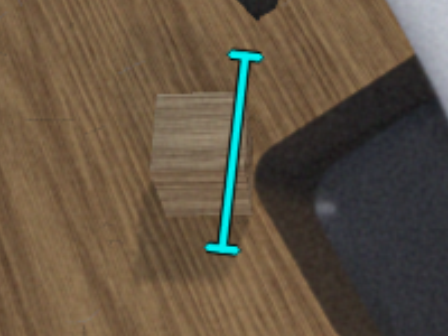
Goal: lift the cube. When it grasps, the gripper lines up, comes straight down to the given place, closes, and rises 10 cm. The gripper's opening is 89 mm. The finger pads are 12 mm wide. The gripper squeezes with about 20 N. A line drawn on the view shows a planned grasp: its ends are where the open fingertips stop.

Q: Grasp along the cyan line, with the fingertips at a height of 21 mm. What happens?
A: It's held firmly, and lifts cleanly.
